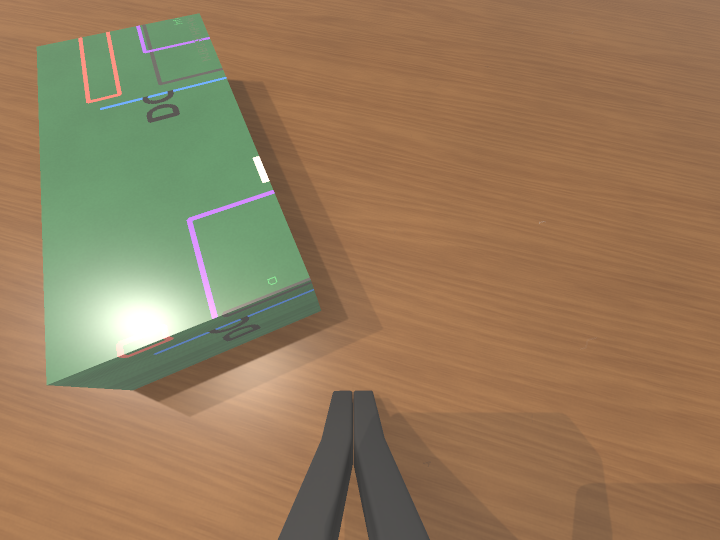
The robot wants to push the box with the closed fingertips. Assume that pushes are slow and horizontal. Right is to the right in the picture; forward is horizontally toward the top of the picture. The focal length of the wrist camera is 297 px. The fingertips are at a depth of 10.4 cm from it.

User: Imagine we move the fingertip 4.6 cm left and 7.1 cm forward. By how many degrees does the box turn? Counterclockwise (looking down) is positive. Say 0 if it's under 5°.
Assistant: 6
